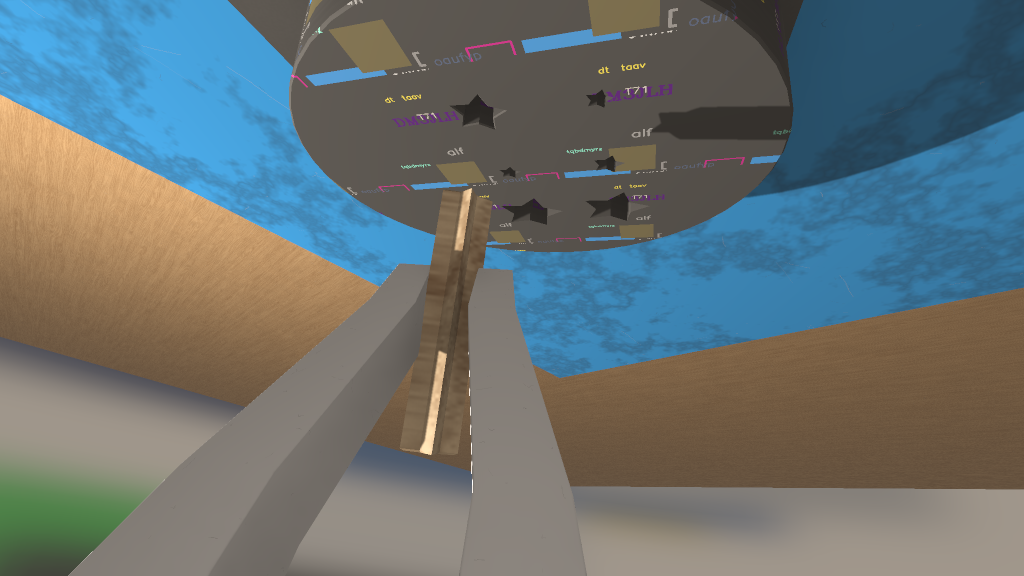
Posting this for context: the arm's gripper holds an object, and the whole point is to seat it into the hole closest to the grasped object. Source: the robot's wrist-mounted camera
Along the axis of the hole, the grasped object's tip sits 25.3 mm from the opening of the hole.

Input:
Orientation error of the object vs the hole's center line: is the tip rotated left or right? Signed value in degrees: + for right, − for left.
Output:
2.5
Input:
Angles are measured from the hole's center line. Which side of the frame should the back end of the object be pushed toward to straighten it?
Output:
Right
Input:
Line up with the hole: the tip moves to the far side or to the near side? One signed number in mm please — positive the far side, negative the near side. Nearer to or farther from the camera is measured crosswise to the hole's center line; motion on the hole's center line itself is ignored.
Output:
-6
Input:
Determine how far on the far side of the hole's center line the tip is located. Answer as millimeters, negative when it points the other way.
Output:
6
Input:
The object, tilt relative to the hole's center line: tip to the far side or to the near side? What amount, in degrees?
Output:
Near side, 1.3°
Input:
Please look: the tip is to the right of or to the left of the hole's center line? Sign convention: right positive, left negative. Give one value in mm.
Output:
-1
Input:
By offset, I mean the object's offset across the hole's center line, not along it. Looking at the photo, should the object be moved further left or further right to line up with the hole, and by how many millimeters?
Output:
Further right, 1 mm
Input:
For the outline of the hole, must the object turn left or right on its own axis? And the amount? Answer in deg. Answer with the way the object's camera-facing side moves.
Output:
Left, 14.4°
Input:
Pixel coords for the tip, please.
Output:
(466, 197)
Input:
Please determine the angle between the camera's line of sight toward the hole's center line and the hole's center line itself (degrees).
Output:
54.0°
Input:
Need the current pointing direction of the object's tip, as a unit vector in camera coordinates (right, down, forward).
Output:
[0.11, -0.96, 0.26]
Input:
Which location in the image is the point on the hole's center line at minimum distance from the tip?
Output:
(470, 188)
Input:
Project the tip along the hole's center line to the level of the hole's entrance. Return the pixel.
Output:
(474, 125)
